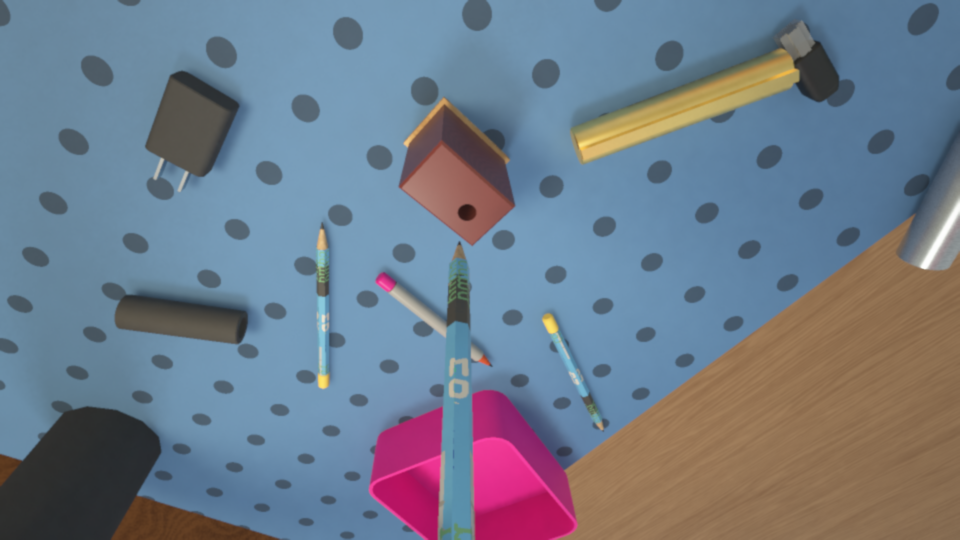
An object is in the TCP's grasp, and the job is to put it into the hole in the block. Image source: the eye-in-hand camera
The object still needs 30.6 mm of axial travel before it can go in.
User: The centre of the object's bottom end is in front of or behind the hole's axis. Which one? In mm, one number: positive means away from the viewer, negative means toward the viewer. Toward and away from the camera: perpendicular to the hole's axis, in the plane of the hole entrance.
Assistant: -2

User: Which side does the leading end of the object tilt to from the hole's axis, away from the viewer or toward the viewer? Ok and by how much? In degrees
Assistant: Toward, 1 degree
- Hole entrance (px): [467, 212]
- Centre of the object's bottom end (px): [459, 241]
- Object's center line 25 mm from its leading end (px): [459, 277]
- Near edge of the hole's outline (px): [466, 204]
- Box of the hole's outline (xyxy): [457, 204, 476, 221]
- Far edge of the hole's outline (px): [467, 221]
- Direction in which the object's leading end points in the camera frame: [-0.03, -0.57, 0.82]
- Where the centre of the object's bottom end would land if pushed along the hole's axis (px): [459, 208]
